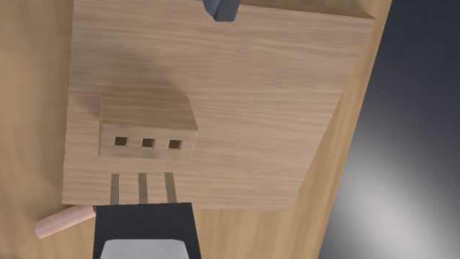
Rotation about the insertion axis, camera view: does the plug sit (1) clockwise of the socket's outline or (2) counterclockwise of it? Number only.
2

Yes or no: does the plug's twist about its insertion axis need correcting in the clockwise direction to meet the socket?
Yes

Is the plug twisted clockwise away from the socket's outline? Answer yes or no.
No

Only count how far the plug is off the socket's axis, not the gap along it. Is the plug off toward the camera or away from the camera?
away from the camera

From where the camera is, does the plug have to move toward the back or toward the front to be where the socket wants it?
front

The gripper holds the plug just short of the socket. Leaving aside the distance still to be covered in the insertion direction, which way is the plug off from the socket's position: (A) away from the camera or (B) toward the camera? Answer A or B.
A

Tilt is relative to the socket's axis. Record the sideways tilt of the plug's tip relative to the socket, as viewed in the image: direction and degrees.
Right, 2.1°

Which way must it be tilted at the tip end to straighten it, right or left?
left

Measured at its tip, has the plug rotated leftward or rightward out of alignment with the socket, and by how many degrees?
Rightward, 2.1°

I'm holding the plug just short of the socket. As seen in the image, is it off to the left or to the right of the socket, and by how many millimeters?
To the left, 3 mm

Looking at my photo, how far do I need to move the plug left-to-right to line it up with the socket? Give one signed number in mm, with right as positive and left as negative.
+3 mm
